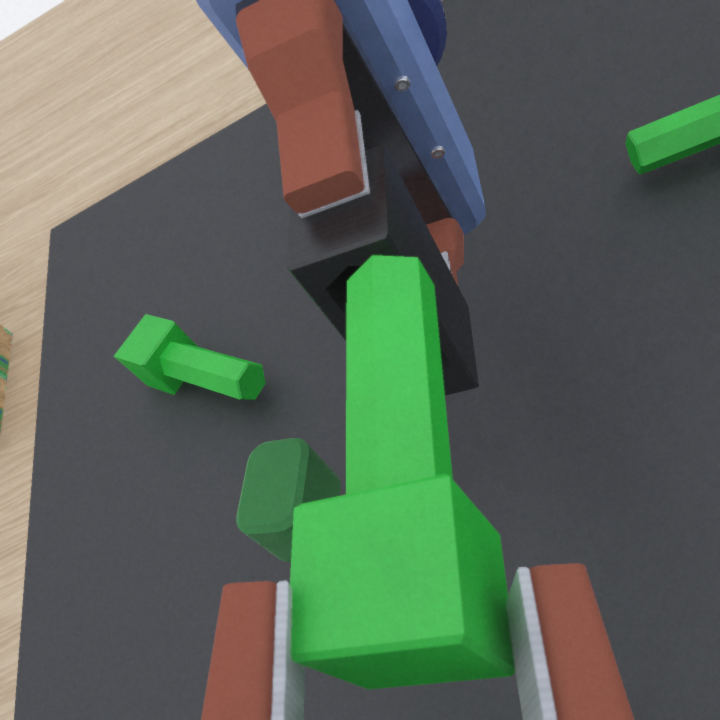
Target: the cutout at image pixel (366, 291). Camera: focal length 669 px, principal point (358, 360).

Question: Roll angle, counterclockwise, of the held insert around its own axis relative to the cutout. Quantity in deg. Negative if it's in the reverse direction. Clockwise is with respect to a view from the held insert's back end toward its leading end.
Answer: 1

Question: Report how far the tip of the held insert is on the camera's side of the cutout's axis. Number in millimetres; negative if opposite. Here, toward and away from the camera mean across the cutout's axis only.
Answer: 13

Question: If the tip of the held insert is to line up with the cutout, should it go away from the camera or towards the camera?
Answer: away

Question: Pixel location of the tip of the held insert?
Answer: (390, 280)

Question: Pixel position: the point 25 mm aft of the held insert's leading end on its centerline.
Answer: (394, 369)

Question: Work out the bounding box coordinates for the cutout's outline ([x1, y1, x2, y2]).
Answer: [327, 265, 404, 314]

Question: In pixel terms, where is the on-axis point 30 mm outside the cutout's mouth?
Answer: (367, 390)

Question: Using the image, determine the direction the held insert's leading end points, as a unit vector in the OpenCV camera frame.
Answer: [-0.01, -0.82, 0.58]

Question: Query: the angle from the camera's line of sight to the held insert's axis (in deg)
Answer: 48

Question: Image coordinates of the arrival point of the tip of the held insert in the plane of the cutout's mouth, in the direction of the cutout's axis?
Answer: (389, 253)
